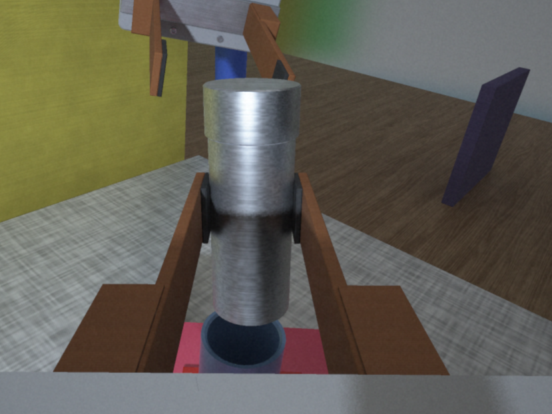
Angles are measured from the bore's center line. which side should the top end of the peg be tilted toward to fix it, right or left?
right

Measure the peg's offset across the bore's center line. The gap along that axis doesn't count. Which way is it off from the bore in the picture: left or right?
Right

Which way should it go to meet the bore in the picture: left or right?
Left

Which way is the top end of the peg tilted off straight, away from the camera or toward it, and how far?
Away from the camera, 7 degrees
